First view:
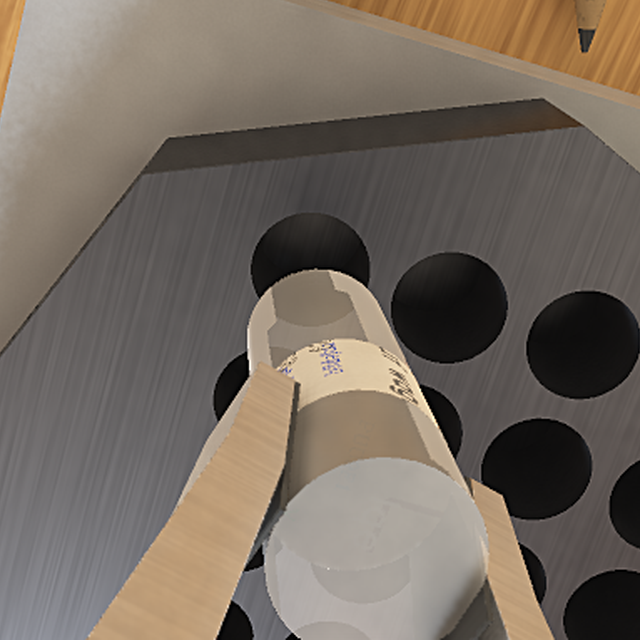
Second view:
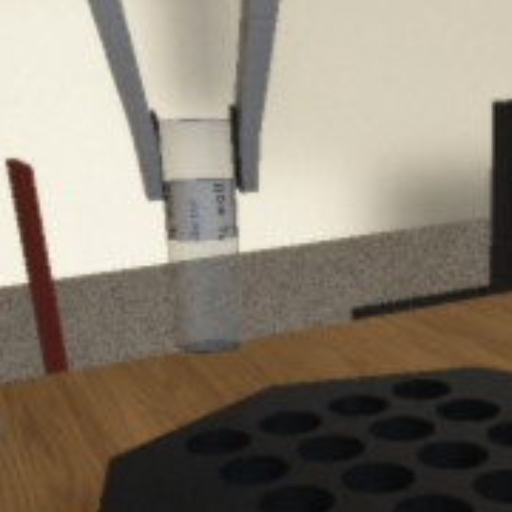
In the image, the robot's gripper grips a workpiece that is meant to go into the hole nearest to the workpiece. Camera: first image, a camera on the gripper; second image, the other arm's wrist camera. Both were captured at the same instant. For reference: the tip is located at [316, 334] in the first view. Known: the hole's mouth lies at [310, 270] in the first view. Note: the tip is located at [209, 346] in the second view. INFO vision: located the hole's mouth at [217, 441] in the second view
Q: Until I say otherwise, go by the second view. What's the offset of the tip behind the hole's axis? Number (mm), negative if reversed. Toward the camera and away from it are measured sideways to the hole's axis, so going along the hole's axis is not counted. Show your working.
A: The second view: tip at [209, 346], hole at [217, 441]
The first view: tip at [316, 334], hole at [310, 270]
Let g be the gap along the axis, d the offset away from the second view's camera, and s the offset to the right in the second view
s ≈ 0.9 mm
In the second view it looks 34.7 mm out along the axis: 0.93 g + 0.38 d = 34.7
In the first view it looks 11.5 mm out along the axis: 0.3 g - 0.75 d + 0.59 s = 11.5
Solving: g = 37.2 mm, d = 0.3 mm
Answer: 0.3
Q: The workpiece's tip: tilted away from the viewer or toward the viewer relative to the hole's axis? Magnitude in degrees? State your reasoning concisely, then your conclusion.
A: If it were straight, the workpiece would be seen about 74° from end-on
It's seen about 78° from end-on
Its back end leans 78 - 74 = 4° away from the viewer, so its tip points toward the viewer
Answer: 4° toward
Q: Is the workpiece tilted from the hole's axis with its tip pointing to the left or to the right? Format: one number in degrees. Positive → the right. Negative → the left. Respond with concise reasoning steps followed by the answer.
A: Tip at [209, 346]
50 mm back along its center line: [200, 203]
If it were straight, that would be at [194, 204]
The difference has a component of 6.3 px to the right
At about 2.96 px/mm, that's 6.3 / 2.96 = 2.1 mm
Its back end leans asin(2.1 / 50) = 2° that way, so its tip points to the left
Answer: -2
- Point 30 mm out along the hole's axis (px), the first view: [311, 318]
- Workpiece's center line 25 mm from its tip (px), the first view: [330, 386]
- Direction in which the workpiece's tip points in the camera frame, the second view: [0.03, 0.94, 0.33]
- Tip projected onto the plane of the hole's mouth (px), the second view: [220, 441]
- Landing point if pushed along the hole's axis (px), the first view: [314, 272]
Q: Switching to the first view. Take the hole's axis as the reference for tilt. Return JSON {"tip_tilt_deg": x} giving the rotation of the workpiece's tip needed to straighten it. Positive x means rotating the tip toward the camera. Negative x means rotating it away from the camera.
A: {"tip_tilt_deg": 2}
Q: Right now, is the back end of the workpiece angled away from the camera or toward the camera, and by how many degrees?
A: Toward the camera, 2 degrees
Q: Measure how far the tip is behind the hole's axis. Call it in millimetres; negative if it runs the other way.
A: 0.4
